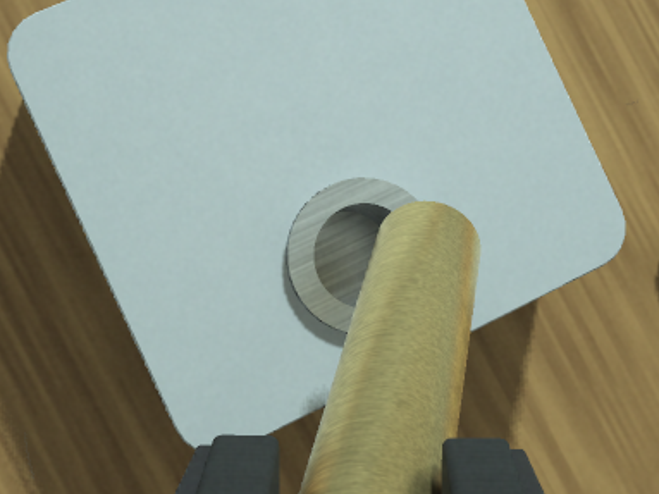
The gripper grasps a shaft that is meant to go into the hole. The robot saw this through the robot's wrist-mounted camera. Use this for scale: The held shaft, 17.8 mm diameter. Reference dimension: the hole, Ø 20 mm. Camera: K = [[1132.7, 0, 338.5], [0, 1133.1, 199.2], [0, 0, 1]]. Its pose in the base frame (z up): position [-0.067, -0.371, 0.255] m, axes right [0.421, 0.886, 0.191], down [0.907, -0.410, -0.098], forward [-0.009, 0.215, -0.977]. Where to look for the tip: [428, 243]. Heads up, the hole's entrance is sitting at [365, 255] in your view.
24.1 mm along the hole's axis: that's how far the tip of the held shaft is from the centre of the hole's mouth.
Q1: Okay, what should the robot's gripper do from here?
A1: Swing the shaft's tail end 19.2° to the right and 32.8° toward the top of the picture, pivoting on its tip. Move the shaft 6 mm to the left and 1 mm toward the bottom of the picture. Then push it straight in.
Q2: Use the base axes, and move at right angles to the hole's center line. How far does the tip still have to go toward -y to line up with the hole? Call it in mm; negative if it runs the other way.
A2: +6
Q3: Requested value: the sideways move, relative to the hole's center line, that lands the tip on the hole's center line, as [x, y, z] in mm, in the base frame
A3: [-1.7, -5.6, 0.0]
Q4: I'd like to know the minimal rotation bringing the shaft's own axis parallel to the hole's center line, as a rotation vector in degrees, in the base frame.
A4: [-33, -22, 0]
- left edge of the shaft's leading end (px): [385, 235]
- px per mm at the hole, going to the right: 5.1
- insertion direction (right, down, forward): [-0.19, 0.10, 0.98]
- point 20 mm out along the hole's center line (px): [390, 249]
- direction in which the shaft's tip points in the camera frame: [0.18, -0.46, 0.87]
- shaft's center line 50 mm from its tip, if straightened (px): [534, 220]
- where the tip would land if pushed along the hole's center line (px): [395, 251]
